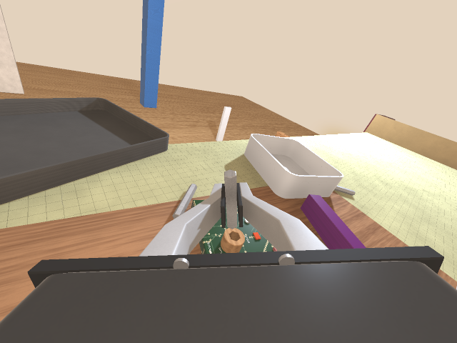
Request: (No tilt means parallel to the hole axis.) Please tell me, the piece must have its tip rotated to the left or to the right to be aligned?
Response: To the left.
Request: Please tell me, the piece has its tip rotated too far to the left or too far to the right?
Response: Too far to the right.
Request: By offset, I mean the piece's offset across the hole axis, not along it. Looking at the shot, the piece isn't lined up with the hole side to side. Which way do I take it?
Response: Right
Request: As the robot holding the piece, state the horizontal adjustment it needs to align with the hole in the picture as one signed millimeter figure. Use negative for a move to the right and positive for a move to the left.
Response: -5.4 mm
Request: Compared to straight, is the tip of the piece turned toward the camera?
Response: No
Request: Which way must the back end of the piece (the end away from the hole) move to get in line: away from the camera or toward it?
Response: Away from the camera
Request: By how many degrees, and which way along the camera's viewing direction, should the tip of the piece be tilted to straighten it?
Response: 12° toward the camera
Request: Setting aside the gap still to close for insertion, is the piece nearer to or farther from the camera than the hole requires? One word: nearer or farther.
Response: farther
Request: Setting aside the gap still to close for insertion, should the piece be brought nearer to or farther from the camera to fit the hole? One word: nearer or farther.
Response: nearer
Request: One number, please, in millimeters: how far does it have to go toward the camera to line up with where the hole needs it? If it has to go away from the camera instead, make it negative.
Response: +2.4 mm
